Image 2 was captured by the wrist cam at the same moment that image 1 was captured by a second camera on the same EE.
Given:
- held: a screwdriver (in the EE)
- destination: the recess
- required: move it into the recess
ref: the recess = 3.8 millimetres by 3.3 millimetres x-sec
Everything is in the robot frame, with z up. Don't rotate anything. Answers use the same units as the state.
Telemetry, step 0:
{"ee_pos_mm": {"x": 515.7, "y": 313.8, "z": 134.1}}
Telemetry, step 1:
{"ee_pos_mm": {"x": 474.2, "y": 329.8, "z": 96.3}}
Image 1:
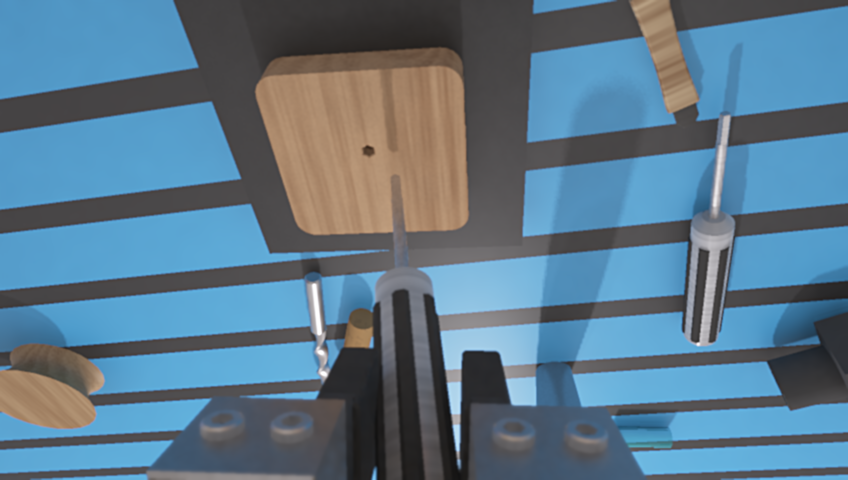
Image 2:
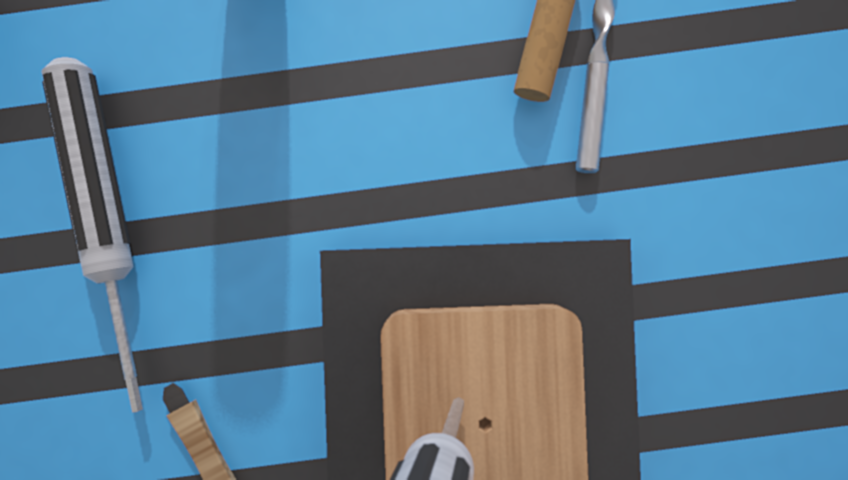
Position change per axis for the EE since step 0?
{"x": -41.5, "y": 16.0, "z": -37.8}

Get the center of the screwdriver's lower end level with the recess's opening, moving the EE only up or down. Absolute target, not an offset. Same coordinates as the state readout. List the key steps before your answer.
Now at {"x": 474.2, "y": 329.8, "z": 96.3}
Move by {"x": 0.0, "y": 0.0, "z": -3.5}
x: 474.2 + 0.0 = 474.2
y: 329.8 + 0.0 = 329.8
z: 96.3 - 3.5 = 92.8
Final answer: {"x": 474.2, "y": 329.8, "z": 92.8}

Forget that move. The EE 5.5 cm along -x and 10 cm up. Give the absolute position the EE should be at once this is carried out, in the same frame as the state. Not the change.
{"x": 419.2, "y": 329.8, "z": 196.3}
